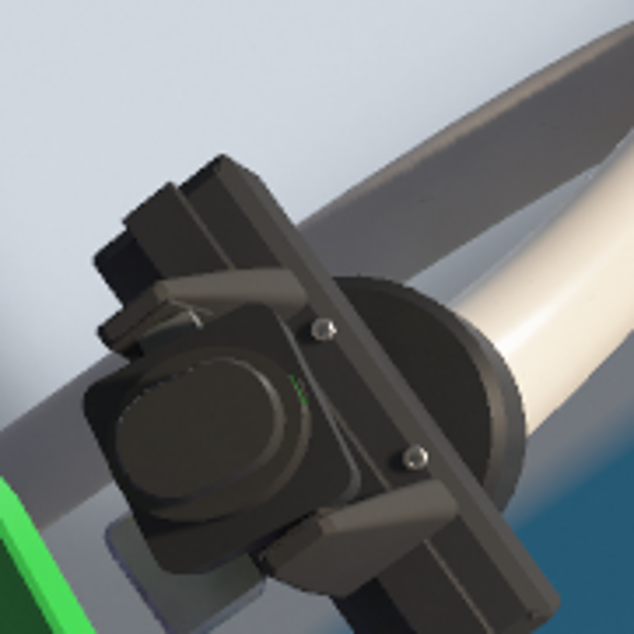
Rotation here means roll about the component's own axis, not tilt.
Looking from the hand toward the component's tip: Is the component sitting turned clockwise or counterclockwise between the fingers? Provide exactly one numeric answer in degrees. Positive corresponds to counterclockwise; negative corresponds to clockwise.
9.3
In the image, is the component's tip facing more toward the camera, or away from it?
Toward
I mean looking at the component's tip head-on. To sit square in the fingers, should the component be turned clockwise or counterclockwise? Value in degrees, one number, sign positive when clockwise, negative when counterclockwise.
-9.3
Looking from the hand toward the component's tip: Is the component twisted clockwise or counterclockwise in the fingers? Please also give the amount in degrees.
9.3 degrees counterclockwise
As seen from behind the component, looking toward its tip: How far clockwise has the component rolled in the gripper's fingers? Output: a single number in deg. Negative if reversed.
-9.3
